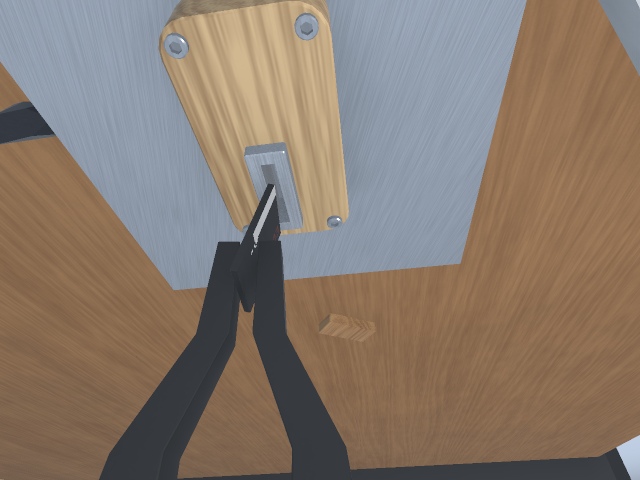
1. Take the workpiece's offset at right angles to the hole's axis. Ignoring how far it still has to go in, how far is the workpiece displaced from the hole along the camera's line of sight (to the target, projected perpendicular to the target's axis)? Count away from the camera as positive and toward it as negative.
+5.1 mm
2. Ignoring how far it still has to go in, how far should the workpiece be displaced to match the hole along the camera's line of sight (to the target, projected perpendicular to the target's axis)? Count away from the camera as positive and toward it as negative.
-5.1 mm
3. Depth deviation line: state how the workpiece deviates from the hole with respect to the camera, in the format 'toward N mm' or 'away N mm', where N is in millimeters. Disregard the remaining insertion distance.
away 5.1 mm
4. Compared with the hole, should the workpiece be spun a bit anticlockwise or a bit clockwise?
anticlockwise
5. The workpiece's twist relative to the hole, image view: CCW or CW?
CW
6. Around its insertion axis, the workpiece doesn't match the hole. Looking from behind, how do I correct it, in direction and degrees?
Counter-clockwise by 7°
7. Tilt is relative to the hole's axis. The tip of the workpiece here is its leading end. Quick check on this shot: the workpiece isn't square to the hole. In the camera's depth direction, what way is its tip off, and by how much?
Toward the camera, 5°
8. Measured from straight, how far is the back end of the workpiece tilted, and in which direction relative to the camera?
5°, away from the camera
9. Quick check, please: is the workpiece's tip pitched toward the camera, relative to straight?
Yes
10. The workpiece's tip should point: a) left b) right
a
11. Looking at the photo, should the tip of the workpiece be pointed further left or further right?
It should be pointed further left.
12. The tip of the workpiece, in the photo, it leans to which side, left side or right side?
right
